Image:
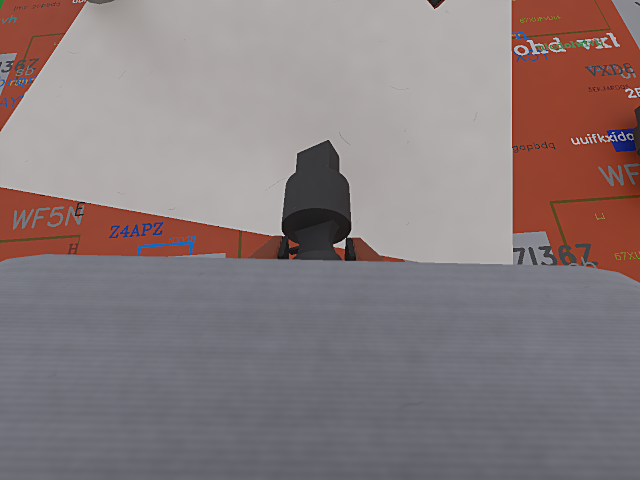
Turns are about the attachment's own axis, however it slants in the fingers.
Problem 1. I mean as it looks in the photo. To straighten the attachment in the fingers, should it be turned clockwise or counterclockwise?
Clockwise
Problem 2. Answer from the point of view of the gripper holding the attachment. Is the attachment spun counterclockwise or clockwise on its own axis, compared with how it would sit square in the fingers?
Counterclockwise
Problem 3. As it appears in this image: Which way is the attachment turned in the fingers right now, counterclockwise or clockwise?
Counterclockwise
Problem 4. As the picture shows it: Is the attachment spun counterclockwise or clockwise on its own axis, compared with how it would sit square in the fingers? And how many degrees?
Counterclockwise, 30°
